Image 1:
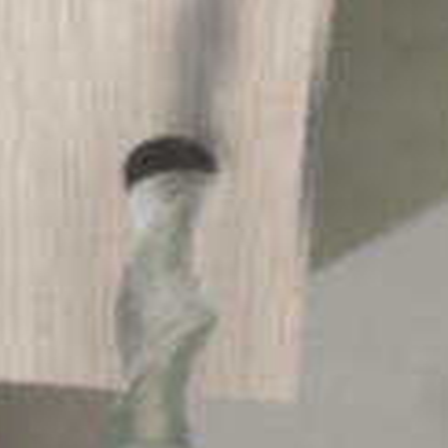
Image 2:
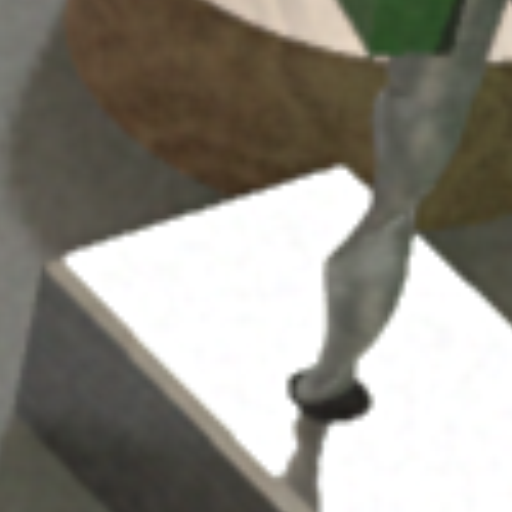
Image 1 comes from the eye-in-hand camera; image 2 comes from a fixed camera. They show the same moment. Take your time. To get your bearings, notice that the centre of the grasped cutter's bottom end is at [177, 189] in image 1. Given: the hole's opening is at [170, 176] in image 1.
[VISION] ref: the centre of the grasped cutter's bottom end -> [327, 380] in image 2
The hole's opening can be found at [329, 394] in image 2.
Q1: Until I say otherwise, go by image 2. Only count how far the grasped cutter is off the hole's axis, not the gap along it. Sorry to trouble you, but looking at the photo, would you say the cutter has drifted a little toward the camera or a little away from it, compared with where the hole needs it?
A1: toward
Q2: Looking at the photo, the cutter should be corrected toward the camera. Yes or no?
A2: No
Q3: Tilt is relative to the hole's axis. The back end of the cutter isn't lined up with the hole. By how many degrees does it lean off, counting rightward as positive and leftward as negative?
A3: +4°
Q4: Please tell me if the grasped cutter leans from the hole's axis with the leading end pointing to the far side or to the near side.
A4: far side
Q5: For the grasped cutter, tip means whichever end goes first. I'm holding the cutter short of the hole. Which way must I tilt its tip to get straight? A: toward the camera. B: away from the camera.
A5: A
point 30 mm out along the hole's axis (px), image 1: [138, 434]
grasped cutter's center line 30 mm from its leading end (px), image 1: [160, 415]
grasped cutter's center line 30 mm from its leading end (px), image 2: [410, 138]
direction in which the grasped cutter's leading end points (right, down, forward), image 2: [-0.14, 0.74, 0.66]
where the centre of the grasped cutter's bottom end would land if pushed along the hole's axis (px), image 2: [323, 397]
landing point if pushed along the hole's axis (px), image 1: [179, 175]
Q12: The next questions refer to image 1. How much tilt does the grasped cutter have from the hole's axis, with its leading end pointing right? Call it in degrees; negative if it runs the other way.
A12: -1
